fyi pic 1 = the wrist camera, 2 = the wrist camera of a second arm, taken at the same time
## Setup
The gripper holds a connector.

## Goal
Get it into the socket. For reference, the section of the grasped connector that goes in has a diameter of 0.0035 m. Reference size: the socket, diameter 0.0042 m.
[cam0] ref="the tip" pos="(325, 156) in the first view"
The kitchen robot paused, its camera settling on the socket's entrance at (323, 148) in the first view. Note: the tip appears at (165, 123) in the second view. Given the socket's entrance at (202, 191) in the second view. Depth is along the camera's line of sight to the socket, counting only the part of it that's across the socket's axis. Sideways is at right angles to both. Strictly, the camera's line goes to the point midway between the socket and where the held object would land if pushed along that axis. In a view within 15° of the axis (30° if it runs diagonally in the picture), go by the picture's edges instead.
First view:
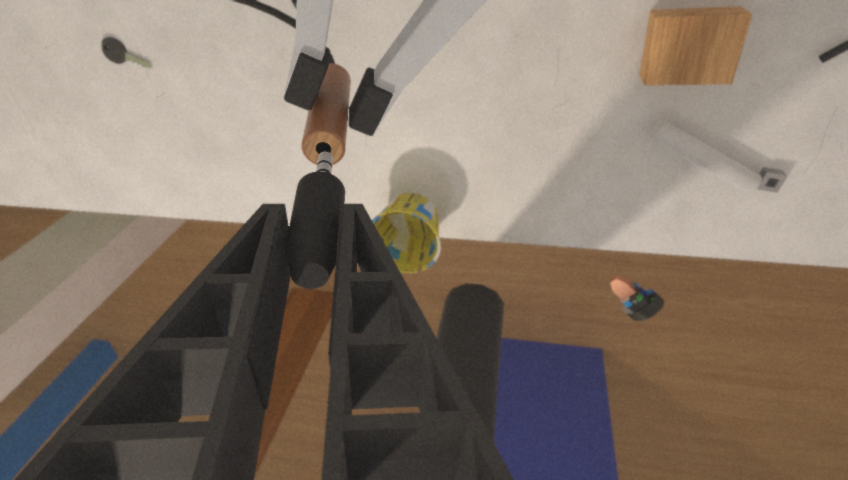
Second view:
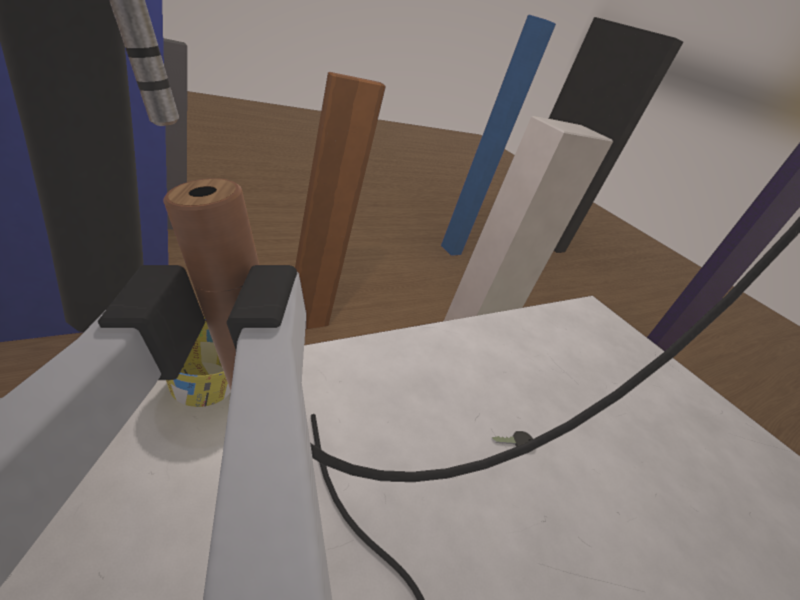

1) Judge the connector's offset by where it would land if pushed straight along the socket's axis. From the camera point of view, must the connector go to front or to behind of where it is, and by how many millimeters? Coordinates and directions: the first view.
To behind, 5.2 mm
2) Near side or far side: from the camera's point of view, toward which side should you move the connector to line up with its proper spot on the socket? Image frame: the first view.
Far side
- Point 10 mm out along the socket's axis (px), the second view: (183, 124)
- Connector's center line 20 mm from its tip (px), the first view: (318, 208)
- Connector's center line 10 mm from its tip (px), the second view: (137, 32)
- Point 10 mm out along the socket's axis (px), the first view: (320, 169)
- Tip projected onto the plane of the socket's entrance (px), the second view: (192, 206)
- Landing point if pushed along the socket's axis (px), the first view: (329, 132)
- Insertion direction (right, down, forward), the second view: [0.00, 0.79, 0.61]
